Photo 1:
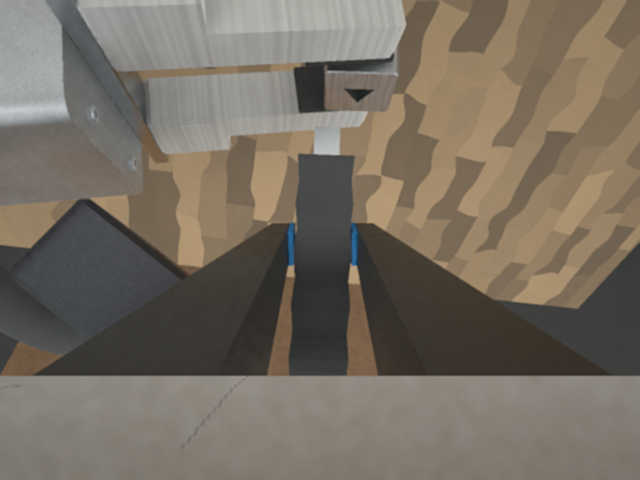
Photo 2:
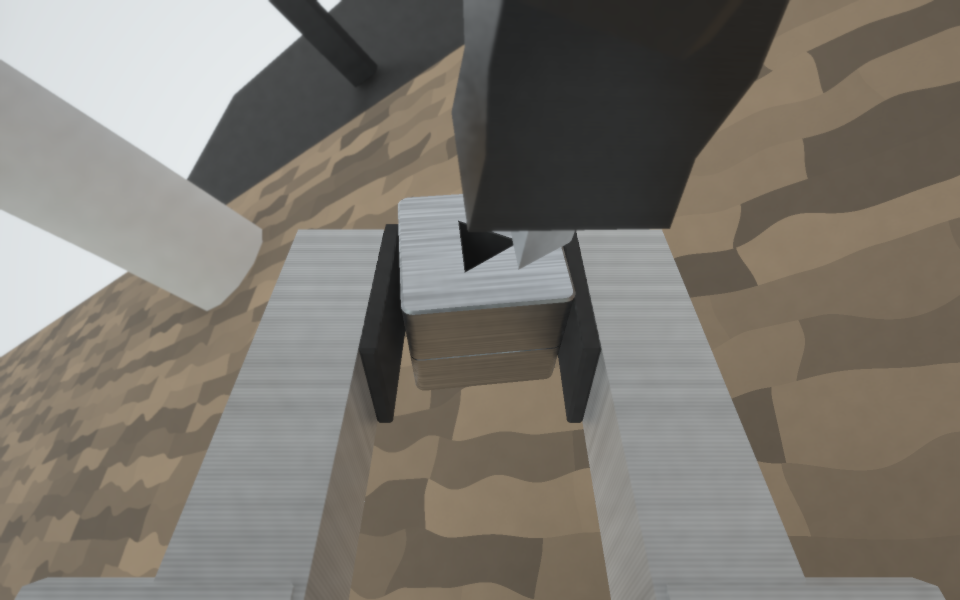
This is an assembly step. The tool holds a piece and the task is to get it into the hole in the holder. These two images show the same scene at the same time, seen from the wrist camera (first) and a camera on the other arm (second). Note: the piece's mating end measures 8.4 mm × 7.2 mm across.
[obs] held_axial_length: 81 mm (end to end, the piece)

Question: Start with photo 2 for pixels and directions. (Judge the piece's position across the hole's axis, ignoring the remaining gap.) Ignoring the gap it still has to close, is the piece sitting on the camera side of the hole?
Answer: Yes

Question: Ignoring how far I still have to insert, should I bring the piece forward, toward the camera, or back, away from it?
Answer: I should bring it back.

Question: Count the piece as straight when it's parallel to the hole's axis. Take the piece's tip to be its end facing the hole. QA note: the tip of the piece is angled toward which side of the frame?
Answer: Left

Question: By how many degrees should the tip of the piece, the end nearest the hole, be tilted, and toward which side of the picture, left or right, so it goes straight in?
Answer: 5° to the right

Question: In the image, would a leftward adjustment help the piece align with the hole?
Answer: Yes
